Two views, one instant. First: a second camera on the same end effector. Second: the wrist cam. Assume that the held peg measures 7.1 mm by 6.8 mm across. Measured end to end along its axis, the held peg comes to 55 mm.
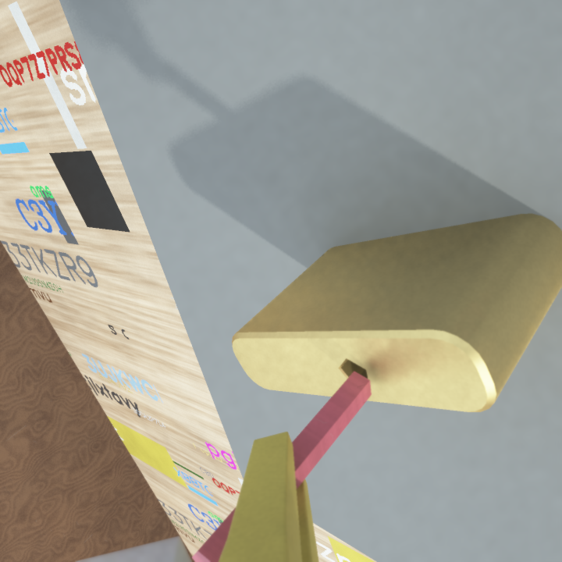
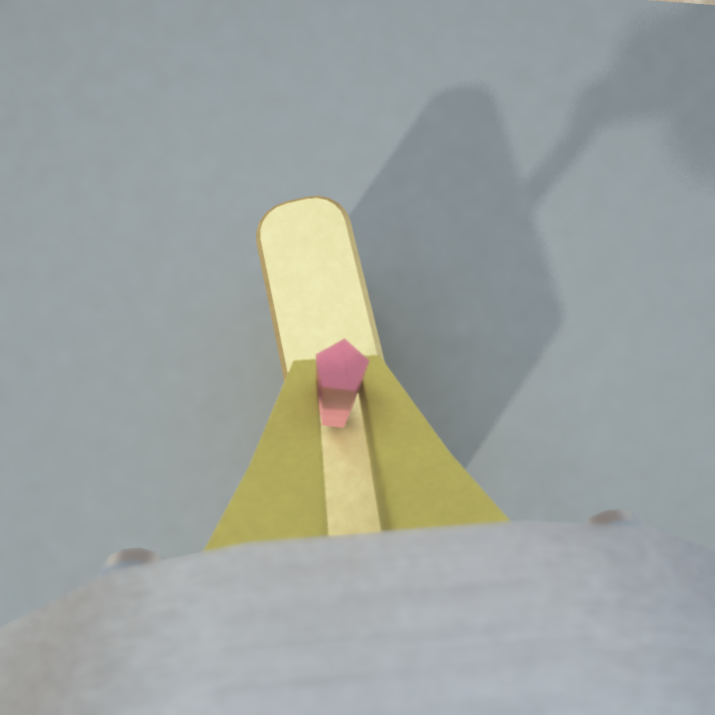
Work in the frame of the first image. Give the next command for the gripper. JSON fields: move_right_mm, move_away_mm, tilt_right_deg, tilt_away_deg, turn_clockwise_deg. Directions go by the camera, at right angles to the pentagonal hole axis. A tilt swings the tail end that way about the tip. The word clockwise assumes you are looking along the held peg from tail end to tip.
{"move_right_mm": -2.5, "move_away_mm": 2.5, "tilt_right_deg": 0, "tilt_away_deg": 8, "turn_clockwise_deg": -1}
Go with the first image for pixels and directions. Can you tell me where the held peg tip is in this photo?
(359, 384)
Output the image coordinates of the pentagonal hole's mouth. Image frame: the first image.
(354, 373)
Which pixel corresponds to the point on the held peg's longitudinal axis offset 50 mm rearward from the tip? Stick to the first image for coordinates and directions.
(225, 545)
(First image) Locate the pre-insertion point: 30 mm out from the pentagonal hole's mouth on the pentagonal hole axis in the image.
(280, 461)
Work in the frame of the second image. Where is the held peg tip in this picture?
(334, 412)
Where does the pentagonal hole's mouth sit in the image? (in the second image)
(334, 398)
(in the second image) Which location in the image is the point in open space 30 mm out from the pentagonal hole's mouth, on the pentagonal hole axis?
(319, 361)
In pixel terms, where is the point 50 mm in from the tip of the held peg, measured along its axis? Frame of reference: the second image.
(340, 372)
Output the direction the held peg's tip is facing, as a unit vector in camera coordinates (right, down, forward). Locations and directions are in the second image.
[-0.05, 0.19, 0.98]
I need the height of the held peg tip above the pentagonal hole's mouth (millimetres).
3.0 mm
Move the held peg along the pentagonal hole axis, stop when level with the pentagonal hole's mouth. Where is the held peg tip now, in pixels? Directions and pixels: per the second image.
(335, 414)
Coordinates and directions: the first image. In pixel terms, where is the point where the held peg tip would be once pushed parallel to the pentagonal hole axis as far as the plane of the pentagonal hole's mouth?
(366, 376)
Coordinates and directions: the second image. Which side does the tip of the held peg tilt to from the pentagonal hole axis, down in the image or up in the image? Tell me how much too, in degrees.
up, 5°
